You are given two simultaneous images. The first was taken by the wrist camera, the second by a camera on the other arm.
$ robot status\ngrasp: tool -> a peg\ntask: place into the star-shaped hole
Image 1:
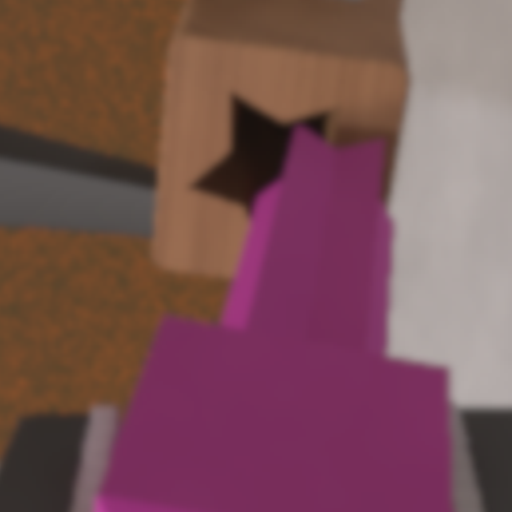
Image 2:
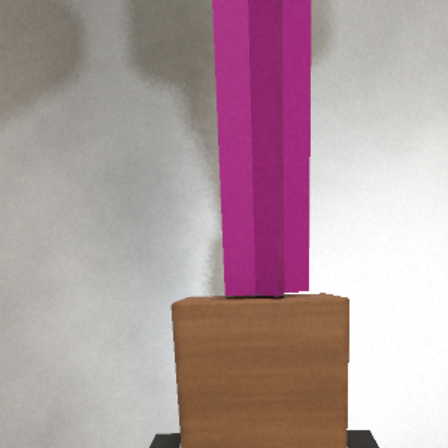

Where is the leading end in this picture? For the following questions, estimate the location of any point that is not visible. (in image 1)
[330, 188]
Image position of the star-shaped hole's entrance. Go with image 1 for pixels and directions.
[277, 171]
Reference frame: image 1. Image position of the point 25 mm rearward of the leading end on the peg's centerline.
[317, 263]
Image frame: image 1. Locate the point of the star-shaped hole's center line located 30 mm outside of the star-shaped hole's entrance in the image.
[268, 262]
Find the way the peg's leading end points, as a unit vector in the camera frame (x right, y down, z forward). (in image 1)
[0.09, -0.51, 0.86]
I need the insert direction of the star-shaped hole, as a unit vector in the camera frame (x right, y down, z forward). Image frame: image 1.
[0.03, -0.52, 0.86]
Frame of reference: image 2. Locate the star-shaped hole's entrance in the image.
[259, 297]
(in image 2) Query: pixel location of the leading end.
[263, 292]
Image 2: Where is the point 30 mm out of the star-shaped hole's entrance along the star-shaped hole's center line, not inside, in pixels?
[254, 129]
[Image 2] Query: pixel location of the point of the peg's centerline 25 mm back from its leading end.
[260, 161]
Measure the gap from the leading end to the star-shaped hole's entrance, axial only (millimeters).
0.7
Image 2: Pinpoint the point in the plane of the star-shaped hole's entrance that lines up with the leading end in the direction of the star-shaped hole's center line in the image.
[263, 295]
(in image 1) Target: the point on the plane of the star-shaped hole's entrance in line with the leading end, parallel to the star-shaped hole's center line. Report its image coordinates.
[330, 186]
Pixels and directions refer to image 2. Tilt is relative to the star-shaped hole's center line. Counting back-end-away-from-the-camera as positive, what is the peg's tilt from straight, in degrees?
-3.2 degrees
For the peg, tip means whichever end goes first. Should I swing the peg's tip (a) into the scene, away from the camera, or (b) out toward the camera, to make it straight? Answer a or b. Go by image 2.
b
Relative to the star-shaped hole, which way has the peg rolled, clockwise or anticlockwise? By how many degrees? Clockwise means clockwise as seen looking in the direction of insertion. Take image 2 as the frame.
1.9 deg clockwise
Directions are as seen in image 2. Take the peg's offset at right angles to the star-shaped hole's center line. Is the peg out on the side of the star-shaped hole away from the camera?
Yes
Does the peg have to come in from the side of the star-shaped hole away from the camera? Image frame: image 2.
Yes
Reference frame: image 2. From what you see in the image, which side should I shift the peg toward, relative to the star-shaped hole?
The left
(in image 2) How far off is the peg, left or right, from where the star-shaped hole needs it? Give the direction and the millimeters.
0.9 mm right
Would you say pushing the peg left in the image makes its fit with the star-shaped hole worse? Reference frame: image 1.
No
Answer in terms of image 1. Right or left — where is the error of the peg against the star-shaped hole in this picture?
Right
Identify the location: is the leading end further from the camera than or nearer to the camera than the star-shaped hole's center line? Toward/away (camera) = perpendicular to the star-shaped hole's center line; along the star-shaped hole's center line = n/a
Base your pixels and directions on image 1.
further
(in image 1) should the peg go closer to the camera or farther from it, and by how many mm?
closer to the camera, 1.7 mm
